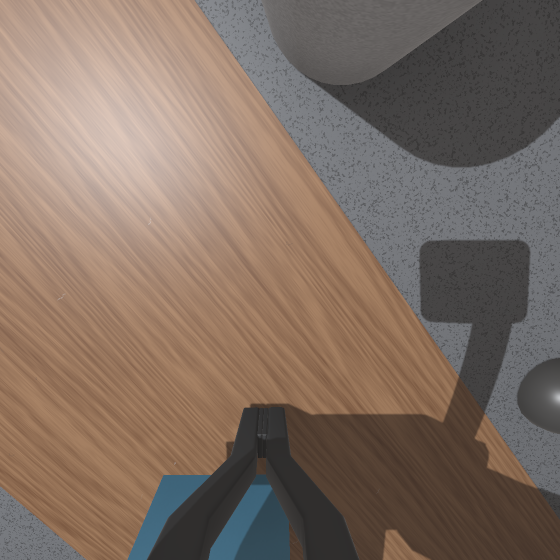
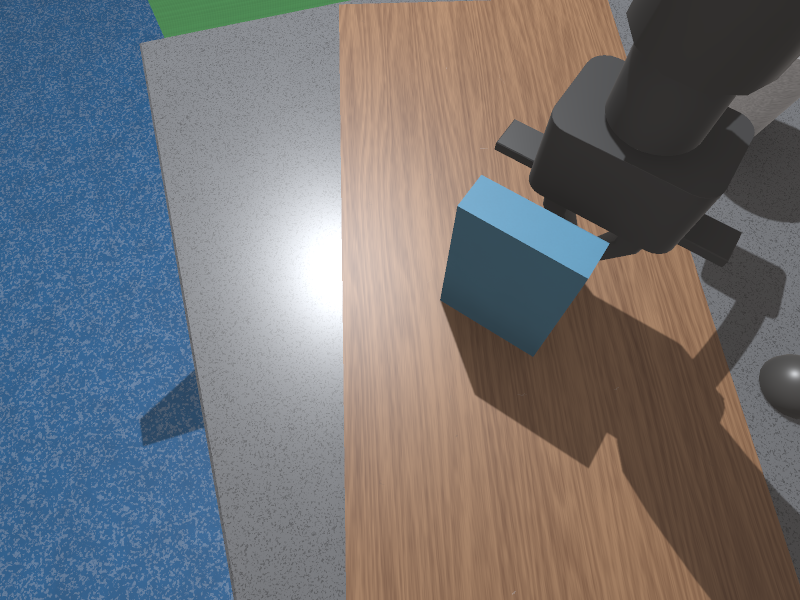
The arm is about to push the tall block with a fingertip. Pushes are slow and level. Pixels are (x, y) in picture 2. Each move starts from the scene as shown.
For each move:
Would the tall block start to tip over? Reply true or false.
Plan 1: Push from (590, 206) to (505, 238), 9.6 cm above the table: true
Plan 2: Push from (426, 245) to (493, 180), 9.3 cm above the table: true
